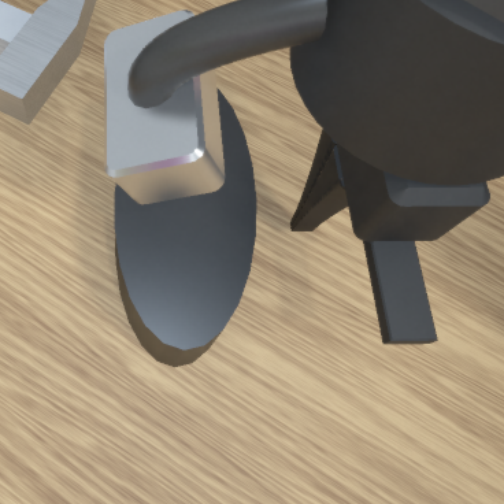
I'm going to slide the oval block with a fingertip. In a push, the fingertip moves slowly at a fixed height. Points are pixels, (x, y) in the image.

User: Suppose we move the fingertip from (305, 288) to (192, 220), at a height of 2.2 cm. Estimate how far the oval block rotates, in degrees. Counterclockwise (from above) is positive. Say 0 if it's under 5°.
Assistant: 0

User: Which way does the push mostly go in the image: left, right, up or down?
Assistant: left
